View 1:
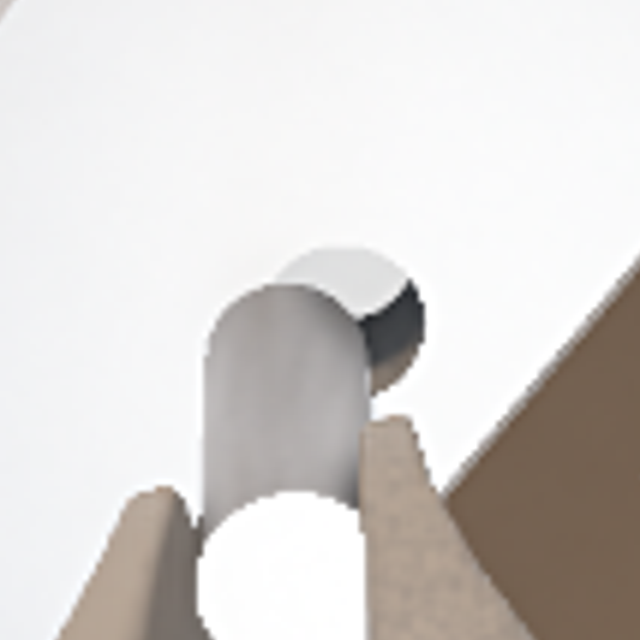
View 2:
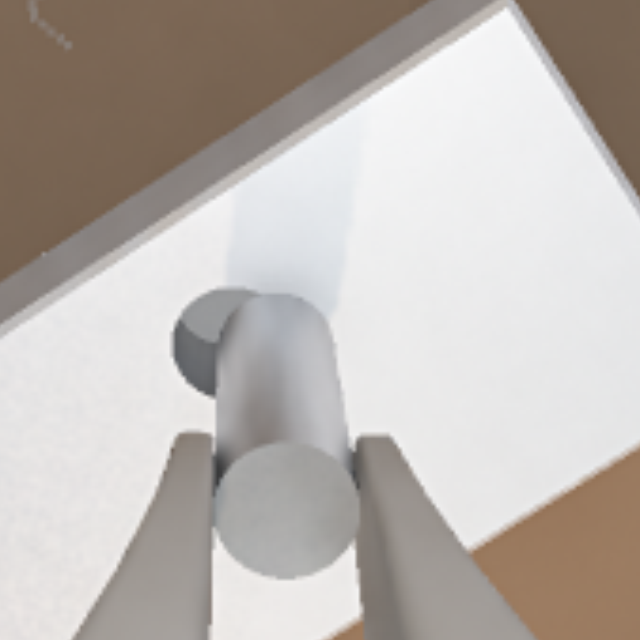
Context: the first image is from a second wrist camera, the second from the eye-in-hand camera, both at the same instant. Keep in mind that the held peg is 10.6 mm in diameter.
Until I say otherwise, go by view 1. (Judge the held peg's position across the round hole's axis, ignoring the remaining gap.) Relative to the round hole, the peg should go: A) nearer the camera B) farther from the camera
A
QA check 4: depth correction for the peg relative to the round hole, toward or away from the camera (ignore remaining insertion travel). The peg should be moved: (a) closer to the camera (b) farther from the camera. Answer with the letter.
a
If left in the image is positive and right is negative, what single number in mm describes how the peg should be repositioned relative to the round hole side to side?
-4 mm
